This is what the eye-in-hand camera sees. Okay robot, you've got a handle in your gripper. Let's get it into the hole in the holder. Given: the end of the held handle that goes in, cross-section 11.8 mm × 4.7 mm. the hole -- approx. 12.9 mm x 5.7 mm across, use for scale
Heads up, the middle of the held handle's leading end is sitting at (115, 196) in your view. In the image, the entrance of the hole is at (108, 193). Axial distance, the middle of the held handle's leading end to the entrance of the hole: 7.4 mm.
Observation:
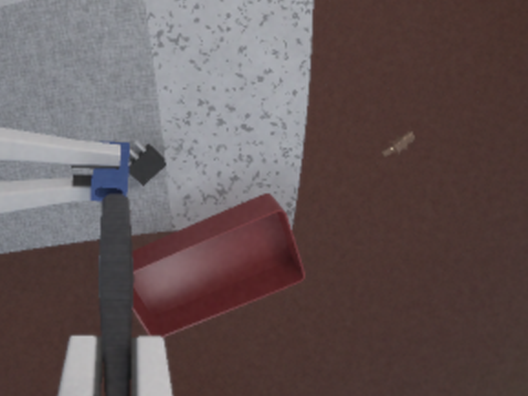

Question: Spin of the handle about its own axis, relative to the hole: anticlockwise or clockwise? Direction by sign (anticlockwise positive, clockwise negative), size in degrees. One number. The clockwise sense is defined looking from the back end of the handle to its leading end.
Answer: +3

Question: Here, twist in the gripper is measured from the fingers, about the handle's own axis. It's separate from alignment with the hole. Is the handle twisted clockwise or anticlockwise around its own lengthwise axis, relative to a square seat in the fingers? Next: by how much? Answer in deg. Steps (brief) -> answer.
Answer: Across its leading end, its midline runs from (107, 196) to (123, 196)
Square in the fingers, that would run from (107, 196) to (123, 196)
So it's rolled about 0°
Answer: 0 degrees

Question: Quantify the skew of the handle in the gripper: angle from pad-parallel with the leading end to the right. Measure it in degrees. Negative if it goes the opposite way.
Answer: -2

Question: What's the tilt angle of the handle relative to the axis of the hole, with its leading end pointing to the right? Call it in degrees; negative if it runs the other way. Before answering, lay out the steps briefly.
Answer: Leading end at (115, 196)
50 mm back along its center line: (116, 270)
If it were straight, that would be at (109, 273)
The difference has a component of 6.5 px to the right
At about 2.96 px/mm, that's 6.5 / 2.96 = 2.2 mm
Its back end leans asin(2.2 / 50) = 3° that way, so its leading end points to the left
Answer: -3

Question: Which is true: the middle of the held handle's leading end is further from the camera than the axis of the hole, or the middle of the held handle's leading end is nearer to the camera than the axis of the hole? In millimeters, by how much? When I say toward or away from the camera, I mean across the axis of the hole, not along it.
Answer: Nearer, 3.0 mm

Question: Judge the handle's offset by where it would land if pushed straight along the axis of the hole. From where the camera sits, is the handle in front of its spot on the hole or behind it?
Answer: in front

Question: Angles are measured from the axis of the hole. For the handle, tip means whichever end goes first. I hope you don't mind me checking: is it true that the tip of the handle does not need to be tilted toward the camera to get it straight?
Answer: No

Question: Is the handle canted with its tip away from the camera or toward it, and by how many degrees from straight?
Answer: Tip away from the camera, 2°
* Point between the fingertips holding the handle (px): (116, 347)
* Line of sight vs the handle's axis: 30 degrees
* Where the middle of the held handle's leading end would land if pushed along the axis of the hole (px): (116, 188)
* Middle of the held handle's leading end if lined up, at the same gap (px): (108, 202)
